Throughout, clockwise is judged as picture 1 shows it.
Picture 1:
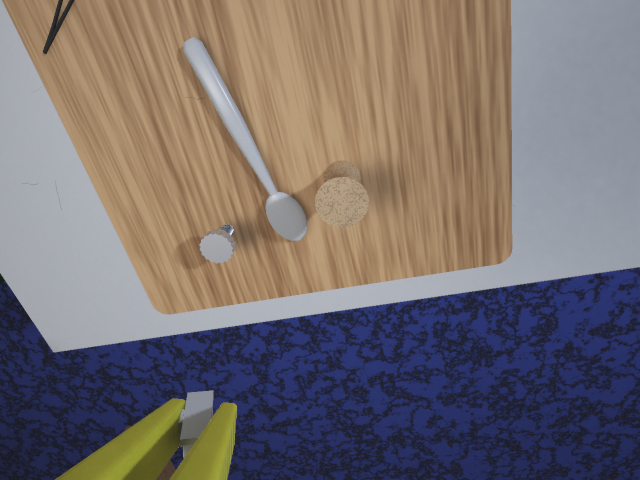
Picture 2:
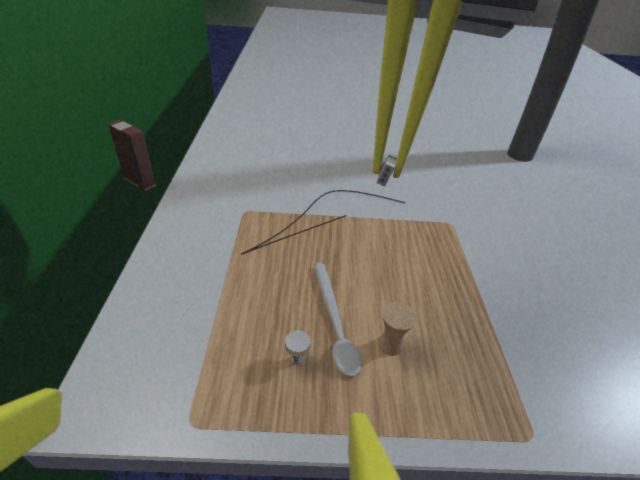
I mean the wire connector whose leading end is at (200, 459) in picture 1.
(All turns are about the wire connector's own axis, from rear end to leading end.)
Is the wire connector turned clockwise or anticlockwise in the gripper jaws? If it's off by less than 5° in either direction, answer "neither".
anticlockwise
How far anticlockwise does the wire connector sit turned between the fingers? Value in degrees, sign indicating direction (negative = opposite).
14.1
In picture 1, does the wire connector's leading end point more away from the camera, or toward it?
away
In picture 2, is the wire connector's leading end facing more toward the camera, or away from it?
toward
